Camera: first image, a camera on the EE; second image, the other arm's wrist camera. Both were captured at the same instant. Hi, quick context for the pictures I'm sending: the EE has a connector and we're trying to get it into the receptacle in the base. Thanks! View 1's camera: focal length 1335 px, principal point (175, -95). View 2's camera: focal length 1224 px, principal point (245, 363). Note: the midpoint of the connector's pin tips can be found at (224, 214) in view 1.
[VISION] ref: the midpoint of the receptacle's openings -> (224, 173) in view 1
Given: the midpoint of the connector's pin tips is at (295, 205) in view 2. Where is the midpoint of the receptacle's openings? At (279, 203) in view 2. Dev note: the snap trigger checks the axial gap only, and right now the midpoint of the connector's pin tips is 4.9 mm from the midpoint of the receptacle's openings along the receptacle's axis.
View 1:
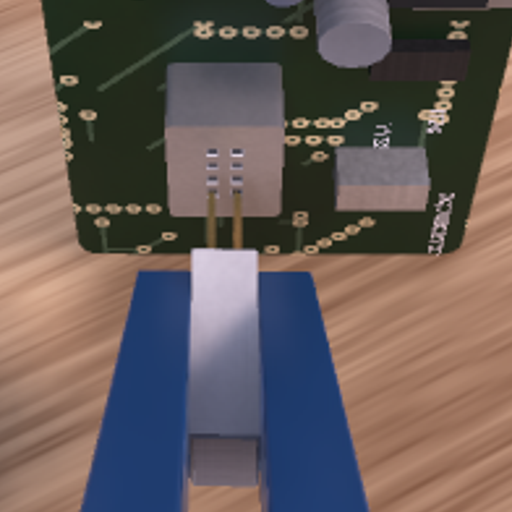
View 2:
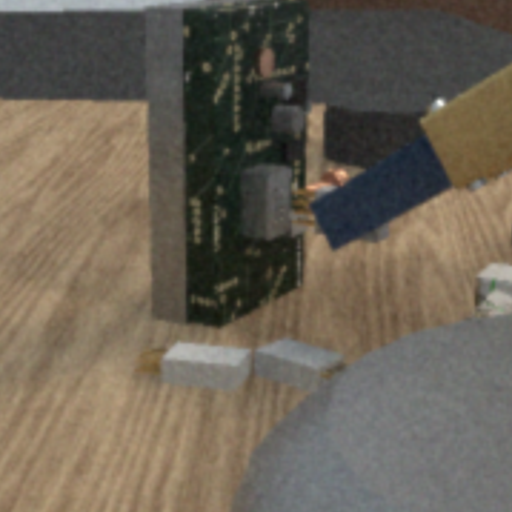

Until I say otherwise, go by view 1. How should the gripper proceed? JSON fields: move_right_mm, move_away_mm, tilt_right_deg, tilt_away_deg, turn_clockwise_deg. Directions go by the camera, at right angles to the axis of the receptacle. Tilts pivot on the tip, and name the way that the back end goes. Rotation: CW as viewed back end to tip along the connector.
{"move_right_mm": 0.1, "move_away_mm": 0.0, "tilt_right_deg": 0, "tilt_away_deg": 0, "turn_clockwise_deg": 0}
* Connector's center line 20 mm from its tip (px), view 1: (224, 409)
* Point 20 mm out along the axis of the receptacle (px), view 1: (226, 358)
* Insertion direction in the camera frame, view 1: [0.02, -0.72, 0.69]
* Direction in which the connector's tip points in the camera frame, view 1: [0.02, -0.72, 0.69]
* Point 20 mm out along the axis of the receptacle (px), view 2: (349, 213)
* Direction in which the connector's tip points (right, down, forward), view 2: [-0.85, -0.19, 0.49]
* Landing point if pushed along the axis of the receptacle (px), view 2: (279, 203)
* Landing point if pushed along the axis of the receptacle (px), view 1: (224, 173)

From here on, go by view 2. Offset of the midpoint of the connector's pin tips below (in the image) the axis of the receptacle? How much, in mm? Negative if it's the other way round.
0.0
